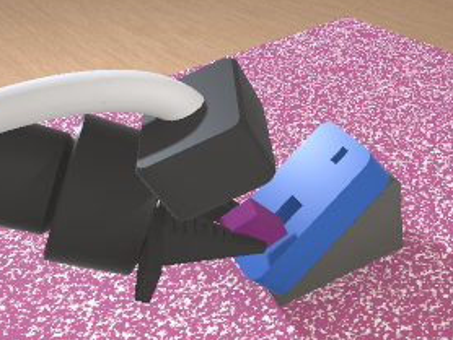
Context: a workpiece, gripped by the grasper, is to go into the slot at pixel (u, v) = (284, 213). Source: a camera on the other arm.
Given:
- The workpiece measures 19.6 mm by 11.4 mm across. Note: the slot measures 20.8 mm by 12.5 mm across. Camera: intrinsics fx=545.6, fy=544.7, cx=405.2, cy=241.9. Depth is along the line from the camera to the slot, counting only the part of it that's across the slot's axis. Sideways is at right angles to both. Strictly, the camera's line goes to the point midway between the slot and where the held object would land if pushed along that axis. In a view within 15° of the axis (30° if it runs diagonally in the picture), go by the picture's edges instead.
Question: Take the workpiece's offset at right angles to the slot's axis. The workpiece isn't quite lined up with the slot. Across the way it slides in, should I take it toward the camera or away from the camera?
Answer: away
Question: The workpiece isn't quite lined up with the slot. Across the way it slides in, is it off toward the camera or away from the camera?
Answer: toward
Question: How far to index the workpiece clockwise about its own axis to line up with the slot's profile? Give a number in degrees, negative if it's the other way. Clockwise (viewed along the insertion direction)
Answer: -16
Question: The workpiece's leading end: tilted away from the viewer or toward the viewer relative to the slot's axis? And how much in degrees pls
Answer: Away, 11°
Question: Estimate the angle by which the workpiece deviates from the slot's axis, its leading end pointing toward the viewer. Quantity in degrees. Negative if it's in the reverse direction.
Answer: -11
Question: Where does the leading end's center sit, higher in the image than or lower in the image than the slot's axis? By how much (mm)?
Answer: Lower, 14.5 mm
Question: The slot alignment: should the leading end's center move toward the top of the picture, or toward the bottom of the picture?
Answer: Up
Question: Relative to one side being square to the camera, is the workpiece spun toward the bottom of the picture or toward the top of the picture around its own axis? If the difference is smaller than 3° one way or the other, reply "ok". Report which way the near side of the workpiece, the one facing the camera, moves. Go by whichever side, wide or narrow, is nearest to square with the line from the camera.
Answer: Down
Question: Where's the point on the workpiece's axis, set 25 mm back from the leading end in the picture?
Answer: [242, 219]
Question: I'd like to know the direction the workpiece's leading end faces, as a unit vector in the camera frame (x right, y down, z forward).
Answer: [0.33, 0.32, 0.89]
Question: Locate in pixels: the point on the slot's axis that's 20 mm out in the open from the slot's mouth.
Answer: [261, 195]
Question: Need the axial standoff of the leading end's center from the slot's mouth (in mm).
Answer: 4.7 mm
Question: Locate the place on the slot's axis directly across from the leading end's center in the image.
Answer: [279, 209]
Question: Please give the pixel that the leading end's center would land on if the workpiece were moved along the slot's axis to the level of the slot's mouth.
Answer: [275, 240]
